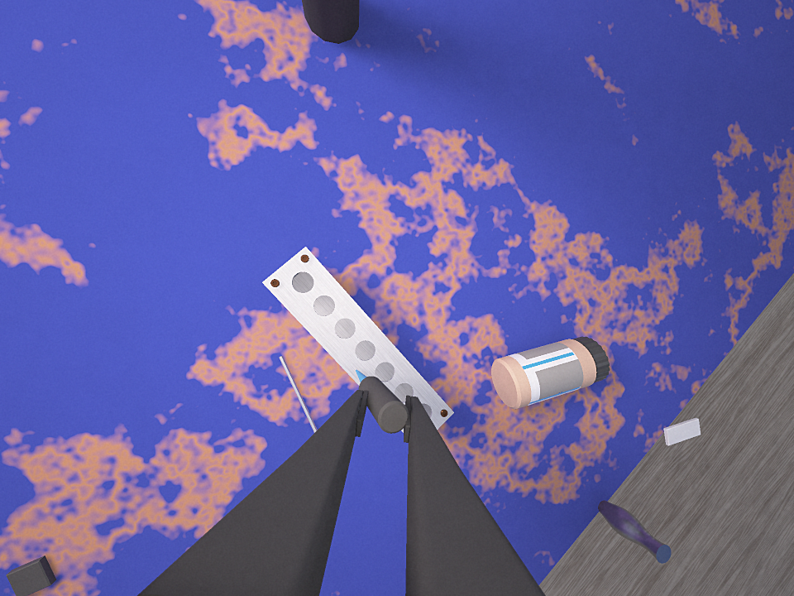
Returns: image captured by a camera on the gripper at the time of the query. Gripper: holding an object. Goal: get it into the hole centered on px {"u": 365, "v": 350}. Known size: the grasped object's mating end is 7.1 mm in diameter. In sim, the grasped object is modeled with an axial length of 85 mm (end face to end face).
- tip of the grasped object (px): (356, 370)
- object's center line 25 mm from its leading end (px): (364, 380)
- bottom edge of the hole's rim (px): (365, 360)
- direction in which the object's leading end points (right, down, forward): [-0.30, 0.01, 0.95]

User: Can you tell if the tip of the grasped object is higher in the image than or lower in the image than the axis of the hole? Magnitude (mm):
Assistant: lower, 12.6 mm

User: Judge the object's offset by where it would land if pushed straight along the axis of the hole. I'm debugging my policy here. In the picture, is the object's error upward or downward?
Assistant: Downward
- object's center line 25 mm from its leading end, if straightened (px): (359, 381)

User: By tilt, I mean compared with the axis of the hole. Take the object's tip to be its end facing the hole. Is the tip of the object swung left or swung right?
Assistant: It's swung left.

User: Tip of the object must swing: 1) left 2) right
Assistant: 2
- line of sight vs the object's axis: 16°

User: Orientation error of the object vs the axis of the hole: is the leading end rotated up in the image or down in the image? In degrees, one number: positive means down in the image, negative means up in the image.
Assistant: +1

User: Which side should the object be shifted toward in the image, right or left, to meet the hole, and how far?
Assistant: Right, 5.9 mm

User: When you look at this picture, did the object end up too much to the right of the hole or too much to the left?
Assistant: left
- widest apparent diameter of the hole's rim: 21 px
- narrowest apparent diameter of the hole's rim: 20 px
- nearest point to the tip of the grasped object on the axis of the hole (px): (365, 351)
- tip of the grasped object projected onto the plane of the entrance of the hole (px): (356, 370)
